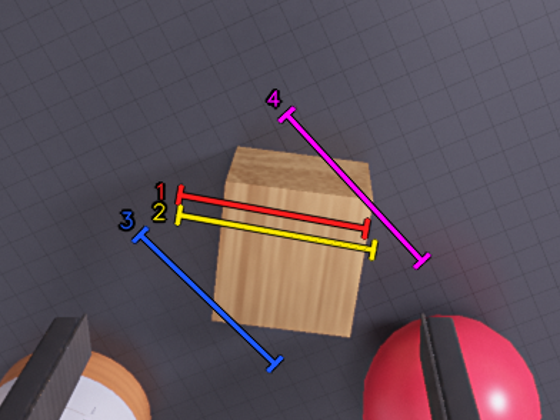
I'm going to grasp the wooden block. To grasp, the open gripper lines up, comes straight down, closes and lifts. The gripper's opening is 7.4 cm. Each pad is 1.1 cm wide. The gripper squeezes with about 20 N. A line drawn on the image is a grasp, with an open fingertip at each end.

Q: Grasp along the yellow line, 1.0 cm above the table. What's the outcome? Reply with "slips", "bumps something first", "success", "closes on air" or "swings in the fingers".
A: success
